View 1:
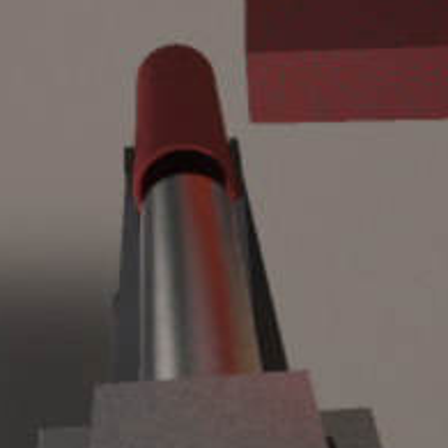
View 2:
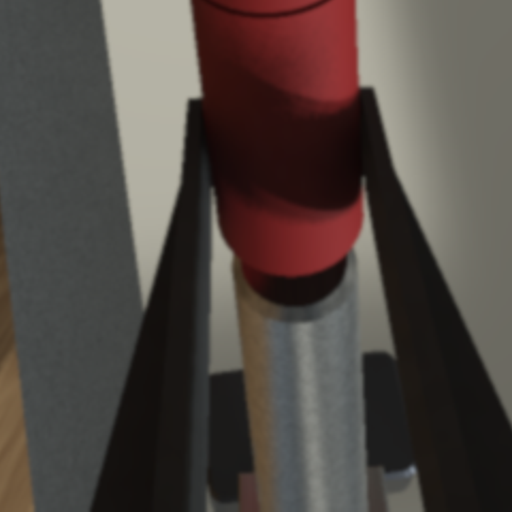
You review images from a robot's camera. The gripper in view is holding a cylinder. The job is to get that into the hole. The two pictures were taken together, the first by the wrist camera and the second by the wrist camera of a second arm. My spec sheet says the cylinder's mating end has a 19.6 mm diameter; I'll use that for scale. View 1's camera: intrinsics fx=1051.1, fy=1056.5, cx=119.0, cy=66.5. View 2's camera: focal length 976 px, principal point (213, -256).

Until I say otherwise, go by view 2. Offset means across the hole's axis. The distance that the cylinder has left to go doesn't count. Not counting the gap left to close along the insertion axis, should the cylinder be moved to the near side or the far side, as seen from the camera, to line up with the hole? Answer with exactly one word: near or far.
far
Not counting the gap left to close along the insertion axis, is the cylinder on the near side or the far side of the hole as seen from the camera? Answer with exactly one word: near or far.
near
